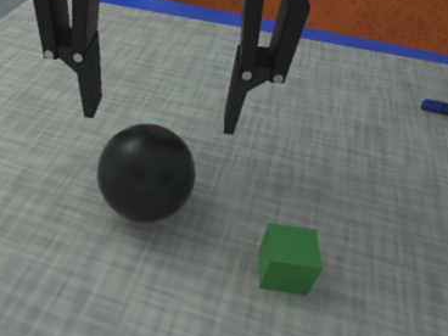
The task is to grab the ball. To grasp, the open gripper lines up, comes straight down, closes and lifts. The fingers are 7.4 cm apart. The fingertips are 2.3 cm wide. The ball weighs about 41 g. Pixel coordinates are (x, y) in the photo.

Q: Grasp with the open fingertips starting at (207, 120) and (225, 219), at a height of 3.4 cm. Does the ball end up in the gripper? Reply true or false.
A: false
